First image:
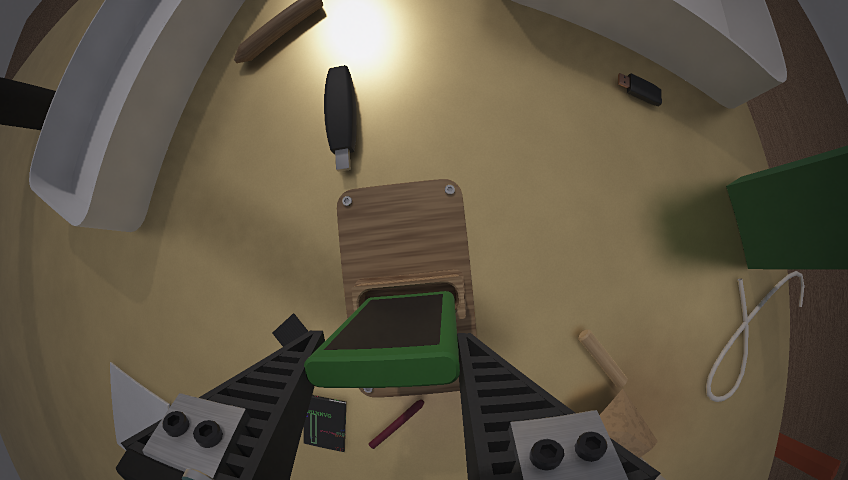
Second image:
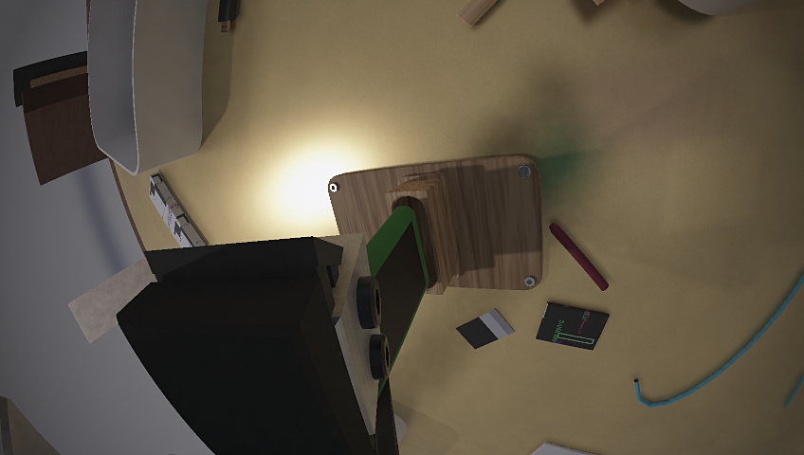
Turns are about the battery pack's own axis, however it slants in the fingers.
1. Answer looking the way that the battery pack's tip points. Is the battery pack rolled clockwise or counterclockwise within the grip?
counterclockwise
